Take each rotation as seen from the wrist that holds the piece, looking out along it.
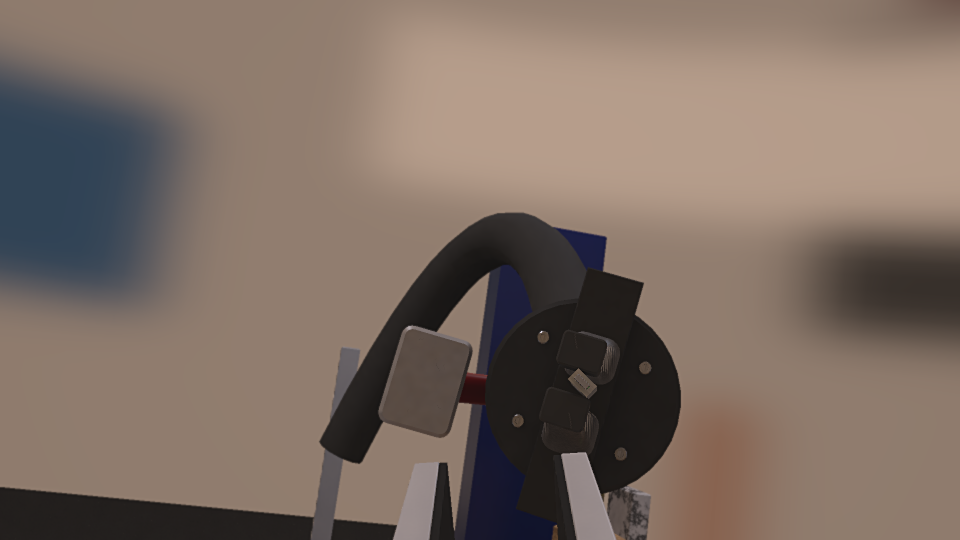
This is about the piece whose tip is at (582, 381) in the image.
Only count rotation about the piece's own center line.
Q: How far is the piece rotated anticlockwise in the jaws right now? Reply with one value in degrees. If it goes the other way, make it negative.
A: 28
